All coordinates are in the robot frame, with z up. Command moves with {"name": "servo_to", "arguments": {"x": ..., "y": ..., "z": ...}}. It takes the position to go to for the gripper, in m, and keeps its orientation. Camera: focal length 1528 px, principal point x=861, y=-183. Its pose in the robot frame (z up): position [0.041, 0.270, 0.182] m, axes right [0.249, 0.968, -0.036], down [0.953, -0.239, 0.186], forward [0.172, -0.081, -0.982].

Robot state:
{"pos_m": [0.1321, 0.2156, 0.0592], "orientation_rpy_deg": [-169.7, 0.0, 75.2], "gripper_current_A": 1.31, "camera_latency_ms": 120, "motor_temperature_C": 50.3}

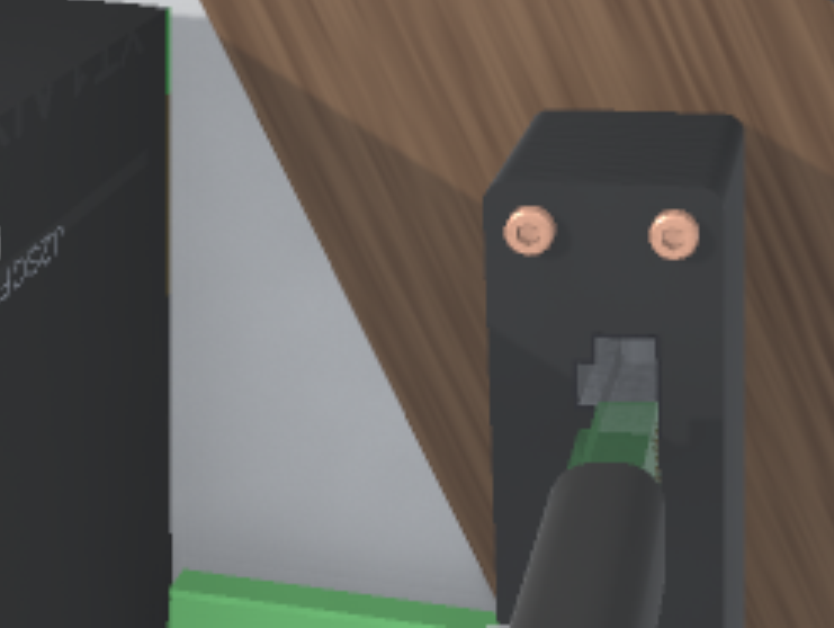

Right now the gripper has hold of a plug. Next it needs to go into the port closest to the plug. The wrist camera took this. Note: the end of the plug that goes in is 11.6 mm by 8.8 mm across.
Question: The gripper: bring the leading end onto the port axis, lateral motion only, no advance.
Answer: {"name": "servo_to", "arguments": {"x": 0.1282, "y": 0.2151, "z": 0.0592}}
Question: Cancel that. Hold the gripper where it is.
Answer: {"name": "servo_to", "arguments": {"x": 0.1321, "y": 0.2156, "z": 0.0592}}
